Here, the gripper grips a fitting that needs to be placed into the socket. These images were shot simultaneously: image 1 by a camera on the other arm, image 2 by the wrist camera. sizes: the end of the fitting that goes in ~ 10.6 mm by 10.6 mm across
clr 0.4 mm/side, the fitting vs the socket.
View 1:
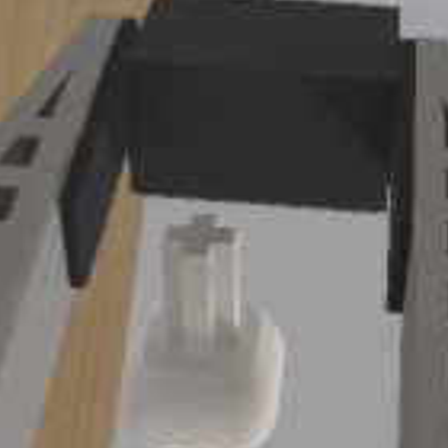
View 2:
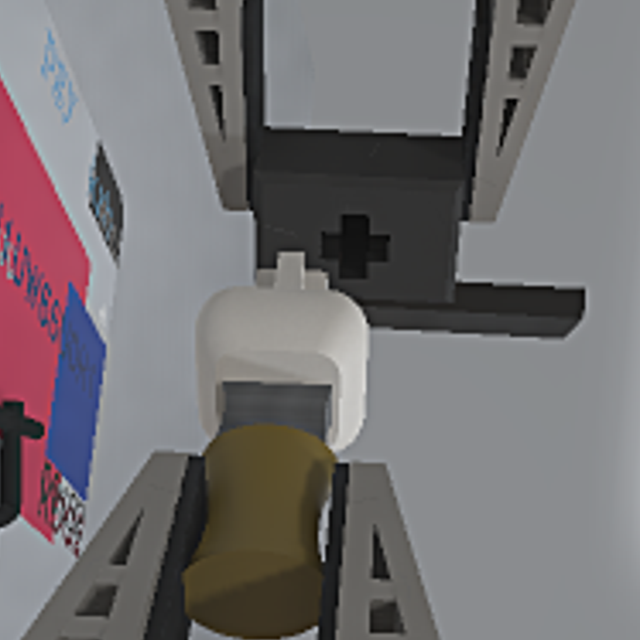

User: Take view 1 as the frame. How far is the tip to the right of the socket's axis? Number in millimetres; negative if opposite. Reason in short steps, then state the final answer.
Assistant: Tip at (200, 234), socket at (264, 163)
Gap along the axis ≈ 13.0 mm
Pushed straight in, it lands at (199, 158)
Its miss has a component of 65.1 px left
Scale that way ≈ 7.2 px/mm
Offset = 65.1 / 7.2 = 9.0 mm
Answer: -9.0
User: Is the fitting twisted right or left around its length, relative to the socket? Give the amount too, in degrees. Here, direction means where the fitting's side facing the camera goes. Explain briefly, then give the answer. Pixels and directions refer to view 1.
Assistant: Across its tip, its midline runs from (165, 232) to (234, 236)
Matched to the socket, that would run from (165, 232) to (234, 236)
So it's rolled about 0°
Answer: 0°
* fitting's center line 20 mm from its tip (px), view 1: (203, 340)
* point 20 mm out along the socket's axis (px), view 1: (261, 278)
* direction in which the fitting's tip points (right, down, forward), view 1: [0.03, -0.86, -0.50]
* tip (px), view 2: (292, 281)
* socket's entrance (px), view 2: (353, 247)
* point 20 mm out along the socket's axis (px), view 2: (348, 305)
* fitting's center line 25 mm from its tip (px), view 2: (282, 363)
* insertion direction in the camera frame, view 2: [0.05, -0.63, 0.78]
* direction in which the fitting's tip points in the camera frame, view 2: [0.03, -0.63, 0.78]
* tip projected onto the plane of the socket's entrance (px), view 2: (298, 245)
